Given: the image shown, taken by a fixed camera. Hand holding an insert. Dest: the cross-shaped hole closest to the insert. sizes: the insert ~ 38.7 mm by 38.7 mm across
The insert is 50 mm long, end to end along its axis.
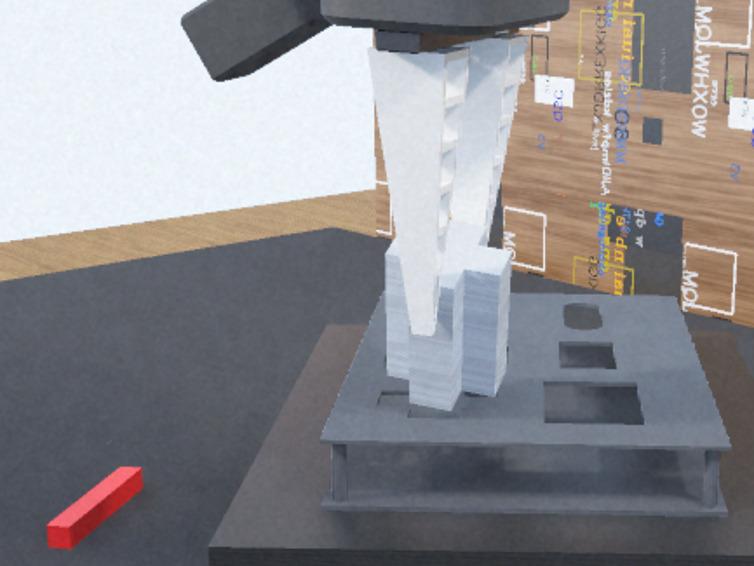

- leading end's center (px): [446, 373]
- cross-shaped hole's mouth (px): [437, 399]
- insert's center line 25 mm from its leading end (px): [447, 315]
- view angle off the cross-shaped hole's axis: 72°
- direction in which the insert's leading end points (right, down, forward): [-0.06, 0.78, 0.62]
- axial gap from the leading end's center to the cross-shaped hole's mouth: 10.6 mm
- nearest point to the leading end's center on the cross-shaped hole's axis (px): [437, 370]
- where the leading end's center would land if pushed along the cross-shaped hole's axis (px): [446, 402]
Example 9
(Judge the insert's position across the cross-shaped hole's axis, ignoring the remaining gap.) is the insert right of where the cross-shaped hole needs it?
yes
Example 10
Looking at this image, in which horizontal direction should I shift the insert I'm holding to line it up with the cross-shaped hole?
To the left.
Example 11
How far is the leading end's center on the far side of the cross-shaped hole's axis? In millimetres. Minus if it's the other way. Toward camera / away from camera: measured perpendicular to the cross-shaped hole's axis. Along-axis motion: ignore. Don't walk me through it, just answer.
-3.5
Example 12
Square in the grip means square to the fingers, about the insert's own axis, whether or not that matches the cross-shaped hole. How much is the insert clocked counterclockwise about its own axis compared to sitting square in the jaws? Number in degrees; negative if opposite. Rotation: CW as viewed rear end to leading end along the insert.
+1
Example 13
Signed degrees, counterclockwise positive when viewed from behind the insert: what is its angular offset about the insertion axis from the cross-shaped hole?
-14
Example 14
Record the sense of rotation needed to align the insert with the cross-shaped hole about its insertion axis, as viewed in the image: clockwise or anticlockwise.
anticlockwise
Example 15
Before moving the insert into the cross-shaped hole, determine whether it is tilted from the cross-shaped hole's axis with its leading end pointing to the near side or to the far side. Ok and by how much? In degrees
far side, 21°
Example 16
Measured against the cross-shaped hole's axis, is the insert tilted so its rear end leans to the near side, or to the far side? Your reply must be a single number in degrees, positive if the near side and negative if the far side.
+21
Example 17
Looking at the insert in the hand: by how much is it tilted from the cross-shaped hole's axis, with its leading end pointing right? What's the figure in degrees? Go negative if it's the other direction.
-1
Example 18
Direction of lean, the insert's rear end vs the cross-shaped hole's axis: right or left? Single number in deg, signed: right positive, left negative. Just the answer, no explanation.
+1
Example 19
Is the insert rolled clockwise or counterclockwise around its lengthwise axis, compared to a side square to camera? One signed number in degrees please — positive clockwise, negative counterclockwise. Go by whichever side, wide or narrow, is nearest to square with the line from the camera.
+17
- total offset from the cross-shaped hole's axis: 4.7 mm
